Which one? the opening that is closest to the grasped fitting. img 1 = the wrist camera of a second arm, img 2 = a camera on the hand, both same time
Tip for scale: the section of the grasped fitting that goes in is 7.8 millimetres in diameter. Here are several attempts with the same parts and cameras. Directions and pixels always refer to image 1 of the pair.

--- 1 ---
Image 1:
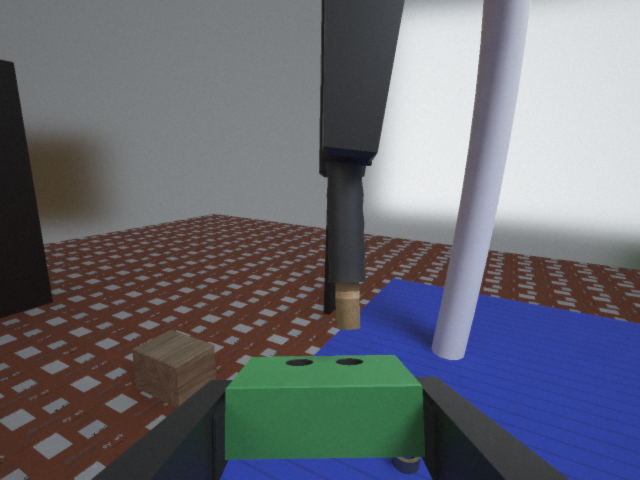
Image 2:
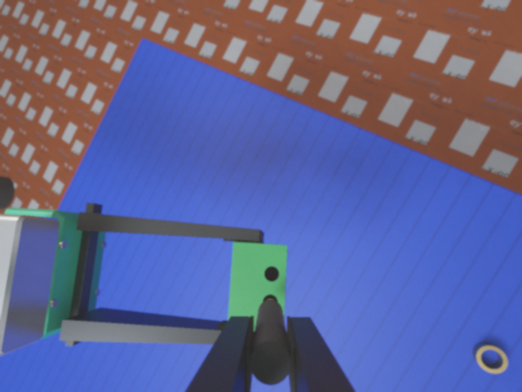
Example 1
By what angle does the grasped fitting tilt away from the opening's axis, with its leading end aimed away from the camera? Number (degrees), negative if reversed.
0.0
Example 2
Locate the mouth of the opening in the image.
(349, 361)

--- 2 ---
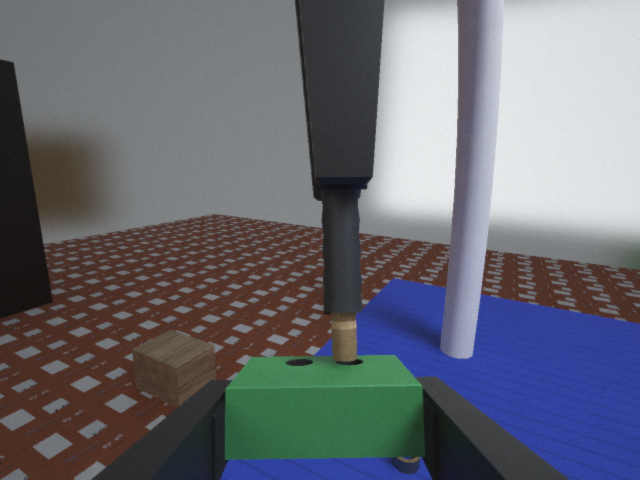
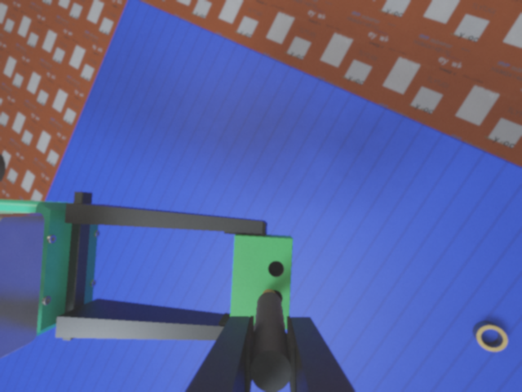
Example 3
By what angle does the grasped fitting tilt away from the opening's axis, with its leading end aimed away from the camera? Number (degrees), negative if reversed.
-0.3
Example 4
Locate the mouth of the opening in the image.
(349, 361)
